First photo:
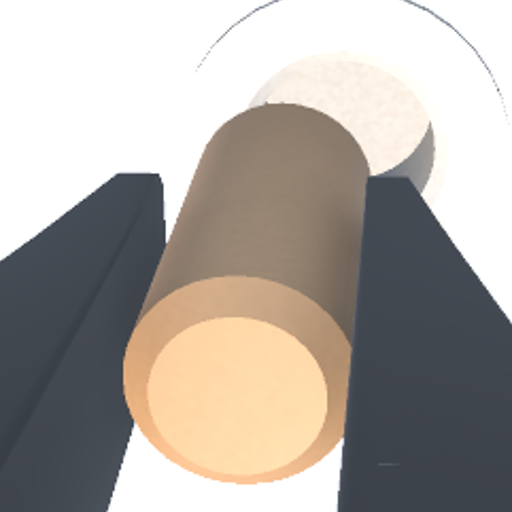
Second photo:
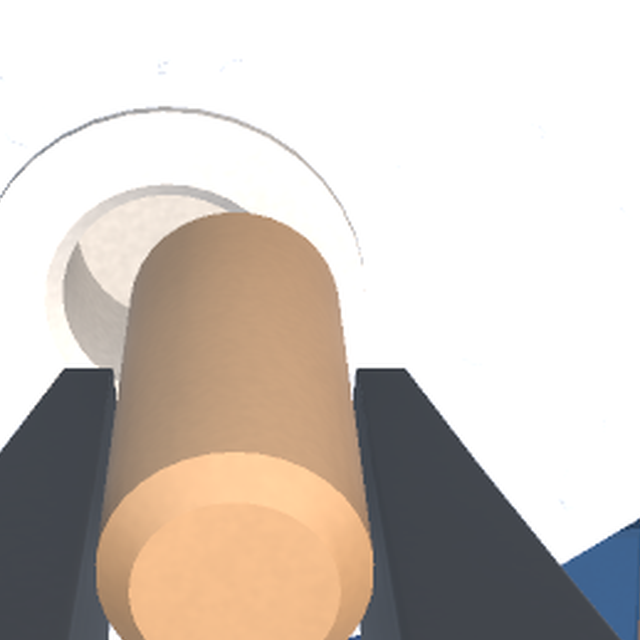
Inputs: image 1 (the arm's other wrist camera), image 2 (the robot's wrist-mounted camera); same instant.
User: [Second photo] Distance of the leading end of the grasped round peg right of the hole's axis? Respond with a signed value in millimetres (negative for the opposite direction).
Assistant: 5.0

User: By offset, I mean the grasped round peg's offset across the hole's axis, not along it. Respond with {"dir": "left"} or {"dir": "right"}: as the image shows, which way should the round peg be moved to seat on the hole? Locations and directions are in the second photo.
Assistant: {"dir": "left"}

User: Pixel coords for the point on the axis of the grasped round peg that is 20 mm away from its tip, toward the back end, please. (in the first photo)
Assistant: (266, 267)

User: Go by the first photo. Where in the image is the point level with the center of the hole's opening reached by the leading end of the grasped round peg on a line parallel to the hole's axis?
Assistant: (288, 168)

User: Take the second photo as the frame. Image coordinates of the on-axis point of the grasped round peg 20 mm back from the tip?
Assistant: (234, 420)

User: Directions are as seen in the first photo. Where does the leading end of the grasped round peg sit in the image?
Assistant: (285, 179)

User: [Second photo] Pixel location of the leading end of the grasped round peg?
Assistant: (234, 301)

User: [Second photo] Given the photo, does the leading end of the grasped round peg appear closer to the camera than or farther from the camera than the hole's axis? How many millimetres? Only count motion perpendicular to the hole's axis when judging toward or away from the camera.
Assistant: 1.8 mm closer

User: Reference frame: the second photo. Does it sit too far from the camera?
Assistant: No.

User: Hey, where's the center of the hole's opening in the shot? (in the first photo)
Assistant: (343, 153)

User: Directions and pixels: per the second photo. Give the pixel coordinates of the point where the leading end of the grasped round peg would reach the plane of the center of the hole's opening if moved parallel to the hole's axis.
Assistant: (234, 286)

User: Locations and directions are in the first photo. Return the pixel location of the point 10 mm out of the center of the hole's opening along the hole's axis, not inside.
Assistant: (338, 192)

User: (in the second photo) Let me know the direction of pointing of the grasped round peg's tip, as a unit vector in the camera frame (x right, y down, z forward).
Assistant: [0.00, -0.50, 0.86]

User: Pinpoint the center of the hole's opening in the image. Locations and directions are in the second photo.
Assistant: (169, 304)

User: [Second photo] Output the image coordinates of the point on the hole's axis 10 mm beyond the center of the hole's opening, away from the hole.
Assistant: (165, 358)

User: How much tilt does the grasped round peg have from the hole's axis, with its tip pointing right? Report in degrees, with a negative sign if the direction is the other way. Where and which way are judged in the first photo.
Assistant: 0

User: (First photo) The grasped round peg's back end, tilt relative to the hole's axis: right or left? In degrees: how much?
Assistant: 0 degrees
